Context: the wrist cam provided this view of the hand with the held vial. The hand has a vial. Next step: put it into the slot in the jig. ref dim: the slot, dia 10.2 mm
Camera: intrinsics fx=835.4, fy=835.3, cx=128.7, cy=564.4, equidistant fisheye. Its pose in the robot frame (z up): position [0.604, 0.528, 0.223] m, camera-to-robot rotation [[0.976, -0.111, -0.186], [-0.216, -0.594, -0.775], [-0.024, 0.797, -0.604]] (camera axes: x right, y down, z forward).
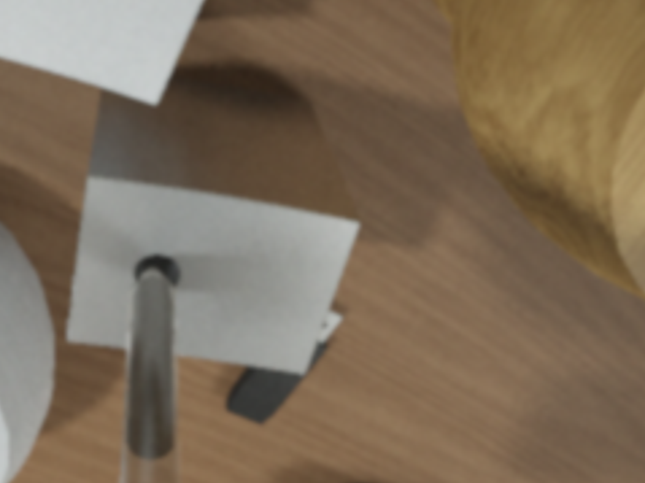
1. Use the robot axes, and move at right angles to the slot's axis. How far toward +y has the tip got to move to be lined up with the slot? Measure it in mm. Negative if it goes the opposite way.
-0.7
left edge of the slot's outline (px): (133, 274)

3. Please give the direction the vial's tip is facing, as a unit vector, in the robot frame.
[0.00, 0.00, -1.00]
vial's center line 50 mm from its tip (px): (150, 432)

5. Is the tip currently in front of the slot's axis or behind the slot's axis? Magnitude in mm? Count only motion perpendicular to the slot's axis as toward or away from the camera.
in front, 0.5 mm
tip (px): (152, 272)
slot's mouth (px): (157, 274)

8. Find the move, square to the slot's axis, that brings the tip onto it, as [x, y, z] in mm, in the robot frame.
[0.9, -0.7, 0.0]
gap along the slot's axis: 0.2 mm
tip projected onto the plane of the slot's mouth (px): (152, 272)
